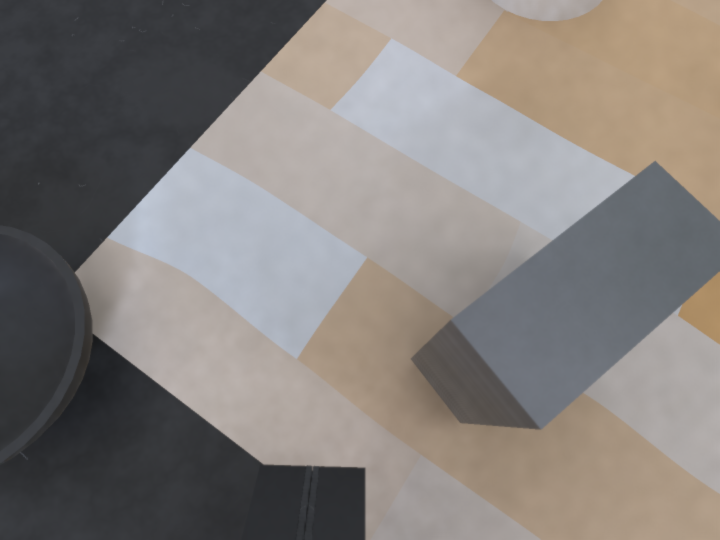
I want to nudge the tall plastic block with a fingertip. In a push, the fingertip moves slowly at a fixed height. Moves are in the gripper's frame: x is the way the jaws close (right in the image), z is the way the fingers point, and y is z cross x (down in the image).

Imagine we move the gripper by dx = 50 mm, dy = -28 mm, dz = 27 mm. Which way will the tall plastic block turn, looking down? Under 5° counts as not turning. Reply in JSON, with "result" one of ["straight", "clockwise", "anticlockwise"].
{"result": "straight"}
